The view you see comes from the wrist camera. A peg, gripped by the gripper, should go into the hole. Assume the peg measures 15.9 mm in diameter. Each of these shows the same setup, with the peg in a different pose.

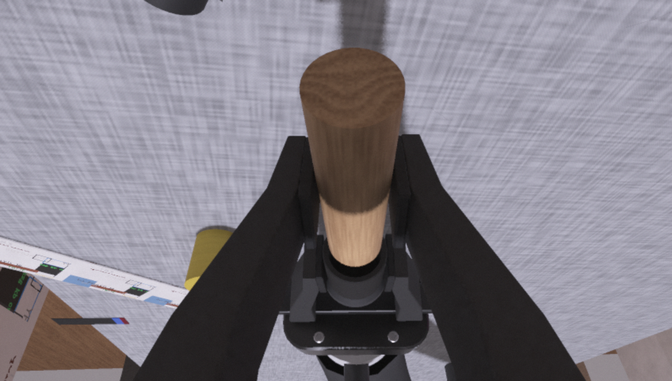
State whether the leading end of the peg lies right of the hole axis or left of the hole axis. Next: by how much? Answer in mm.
0.0 mm
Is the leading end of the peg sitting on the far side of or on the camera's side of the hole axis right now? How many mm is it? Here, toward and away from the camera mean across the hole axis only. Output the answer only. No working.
0.0 mm
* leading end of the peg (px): (354, 240)

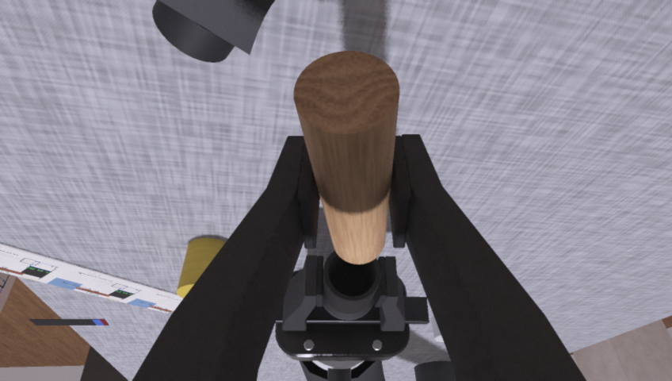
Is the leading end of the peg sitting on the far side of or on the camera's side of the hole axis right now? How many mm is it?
far side, 2.4 mm
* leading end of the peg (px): (358, 238)

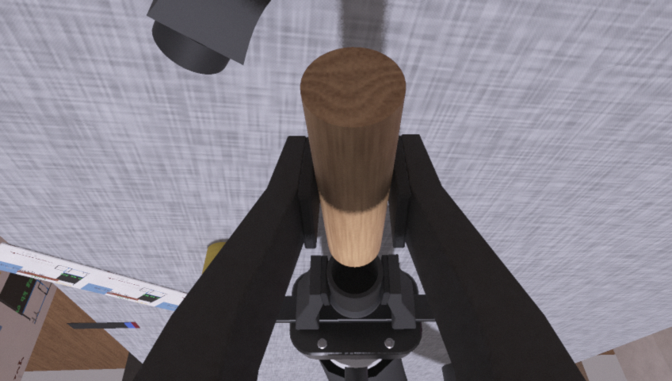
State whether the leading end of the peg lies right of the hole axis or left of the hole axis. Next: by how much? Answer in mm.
0.0 mm
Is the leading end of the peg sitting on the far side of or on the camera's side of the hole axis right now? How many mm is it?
0.0 mm
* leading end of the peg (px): (354, 240)

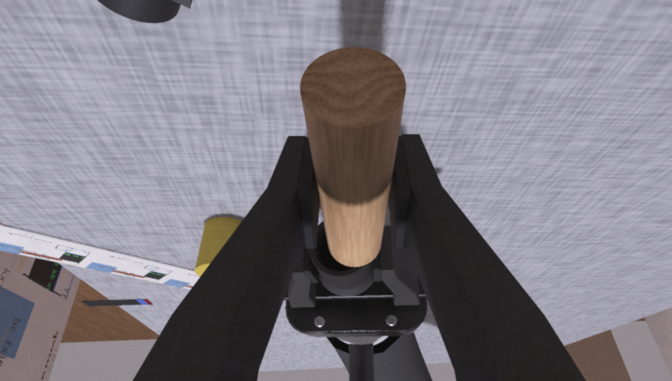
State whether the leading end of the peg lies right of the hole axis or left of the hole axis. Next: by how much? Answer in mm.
right, 4.7 mm
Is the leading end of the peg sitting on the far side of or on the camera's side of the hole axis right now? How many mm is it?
camera's side, 3.4 mm
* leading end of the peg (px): (354, 240)
